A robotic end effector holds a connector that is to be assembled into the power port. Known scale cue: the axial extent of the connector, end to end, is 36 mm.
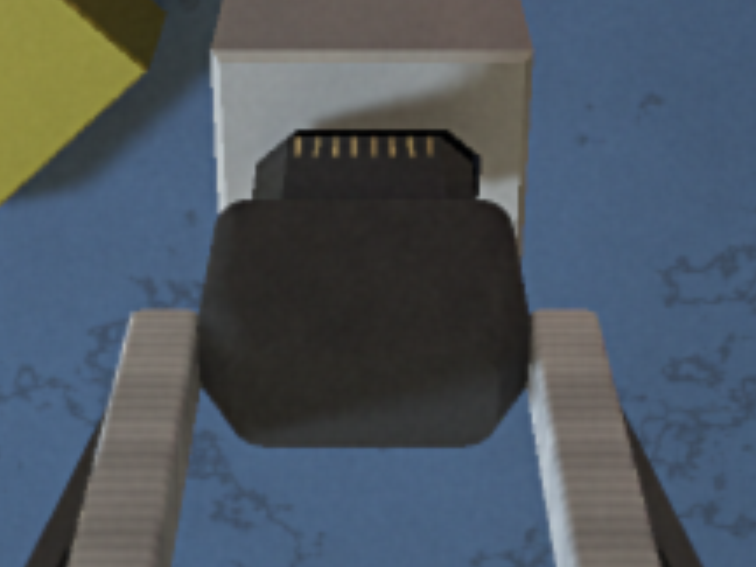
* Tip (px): (364, 167)
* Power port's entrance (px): (372, 164)
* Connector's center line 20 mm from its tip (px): (364, 282)
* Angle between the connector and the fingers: 0°
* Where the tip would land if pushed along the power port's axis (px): (364, 157)
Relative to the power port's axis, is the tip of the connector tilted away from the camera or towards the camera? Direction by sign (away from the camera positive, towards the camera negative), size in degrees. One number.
0
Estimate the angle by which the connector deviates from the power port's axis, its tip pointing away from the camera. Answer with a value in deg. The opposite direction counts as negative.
0
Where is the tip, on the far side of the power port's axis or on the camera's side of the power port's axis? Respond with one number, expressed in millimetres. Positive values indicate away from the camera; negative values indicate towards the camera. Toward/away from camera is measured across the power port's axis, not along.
-0.8
